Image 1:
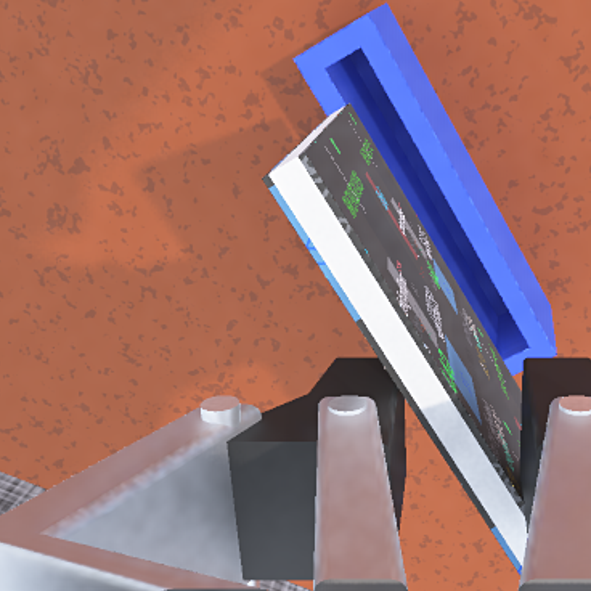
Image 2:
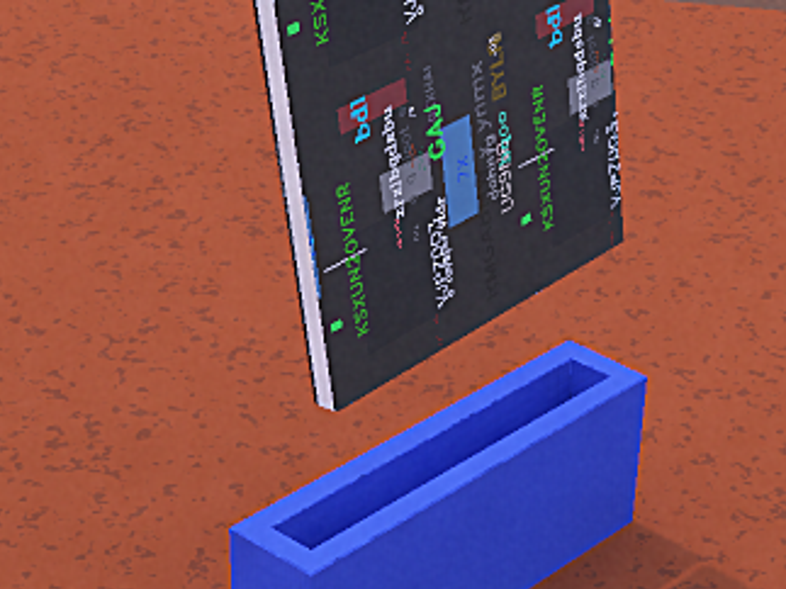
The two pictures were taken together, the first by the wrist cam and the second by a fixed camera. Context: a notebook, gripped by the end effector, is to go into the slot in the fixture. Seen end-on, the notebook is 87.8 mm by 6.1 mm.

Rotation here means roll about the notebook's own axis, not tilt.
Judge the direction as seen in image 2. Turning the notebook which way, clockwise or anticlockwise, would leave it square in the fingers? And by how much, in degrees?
30° clockwise
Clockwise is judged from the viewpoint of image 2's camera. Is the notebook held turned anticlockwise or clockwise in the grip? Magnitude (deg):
30° anticlockwise
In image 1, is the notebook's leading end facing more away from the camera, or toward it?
Away
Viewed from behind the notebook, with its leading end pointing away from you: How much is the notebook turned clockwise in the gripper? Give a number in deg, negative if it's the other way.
-30
